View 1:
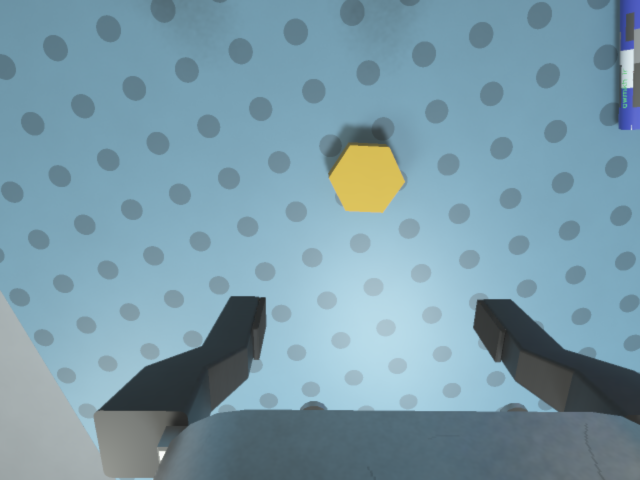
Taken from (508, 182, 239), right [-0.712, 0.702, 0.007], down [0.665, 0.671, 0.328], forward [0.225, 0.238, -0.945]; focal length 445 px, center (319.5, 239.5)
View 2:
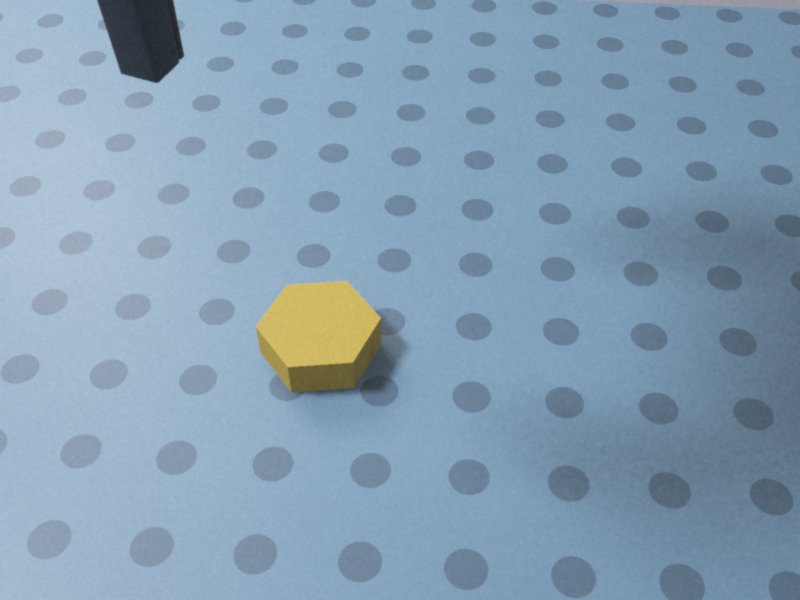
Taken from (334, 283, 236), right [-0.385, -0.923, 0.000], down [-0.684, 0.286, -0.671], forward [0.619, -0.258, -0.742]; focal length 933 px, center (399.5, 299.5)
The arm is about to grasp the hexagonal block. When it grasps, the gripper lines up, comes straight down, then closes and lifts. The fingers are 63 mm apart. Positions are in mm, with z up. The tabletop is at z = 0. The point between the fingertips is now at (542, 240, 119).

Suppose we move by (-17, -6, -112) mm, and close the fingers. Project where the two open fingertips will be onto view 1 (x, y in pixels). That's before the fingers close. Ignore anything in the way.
(302, 181) and (421, 182)

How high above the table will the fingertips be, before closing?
7 mm

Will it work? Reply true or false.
true

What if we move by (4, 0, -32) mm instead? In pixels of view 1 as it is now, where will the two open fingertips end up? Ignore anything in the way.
(267, 277) and (436, 279)

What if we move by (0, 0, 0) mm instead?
(266, 311) and (474, 313)

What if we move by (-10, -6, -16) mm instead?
(278, 255) and (470, 258)

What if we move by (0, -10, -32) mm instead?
(254, 251) and (427, 253)

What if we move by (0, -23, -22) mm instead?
(222, 235) and (409, 237)

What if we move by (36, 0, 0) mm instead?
(189, 381) and (386, 383)

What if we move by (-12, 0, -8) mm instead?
(295, 274) and (496, 276)

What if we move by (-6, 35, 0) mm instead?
(359, 368) and (557, 370)
